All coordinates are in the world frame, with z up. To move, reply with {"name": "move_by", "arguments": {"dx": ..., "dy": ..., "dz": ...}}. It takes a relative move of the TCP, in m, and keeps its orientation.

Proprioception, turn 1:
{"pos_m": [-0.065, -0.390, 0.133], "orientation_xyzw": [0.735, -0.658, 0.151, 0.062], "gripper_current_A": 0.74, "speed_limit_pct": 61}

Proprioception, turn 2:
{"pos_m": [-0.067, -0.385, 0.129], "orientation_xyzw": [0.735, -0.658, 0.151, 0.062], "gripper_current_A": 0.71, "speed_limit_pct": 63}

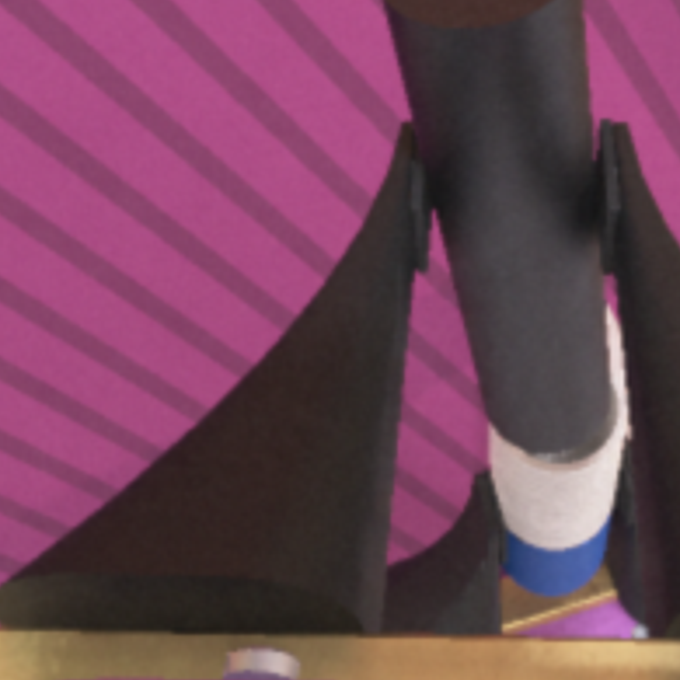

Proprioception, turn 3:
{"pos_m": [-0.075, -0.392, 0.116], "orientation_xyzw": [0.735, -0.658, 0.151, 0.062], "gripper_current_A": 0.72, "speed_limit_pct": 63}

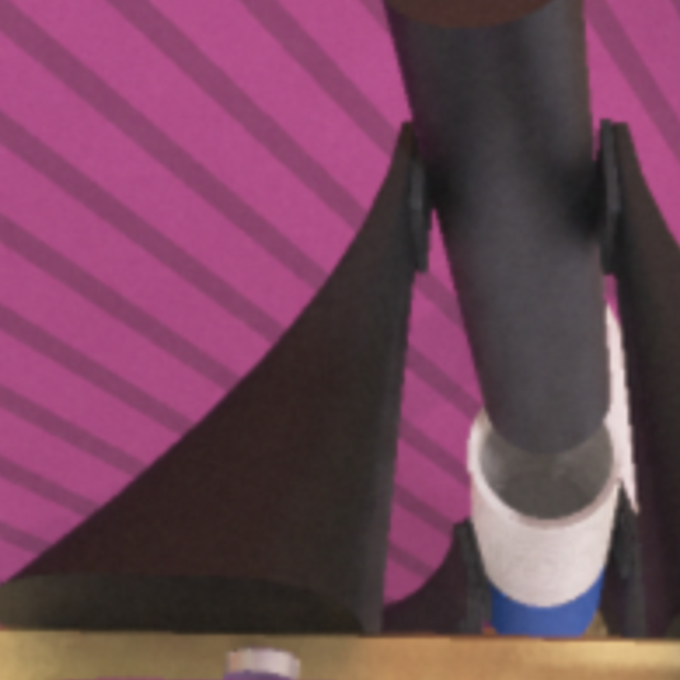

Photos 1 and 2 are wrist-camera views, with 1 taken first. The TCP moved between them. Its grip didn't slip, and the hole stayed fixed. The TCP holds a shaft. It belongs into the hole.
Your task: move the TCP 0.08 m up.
{"name": "move_by", "arguments": {"dx": 0.000, "dy": 0.000, "dz": 0.080}}
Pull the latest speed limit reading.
63%
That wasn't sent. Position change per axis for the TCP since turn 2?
[-0.008, -0.007, -0.013]
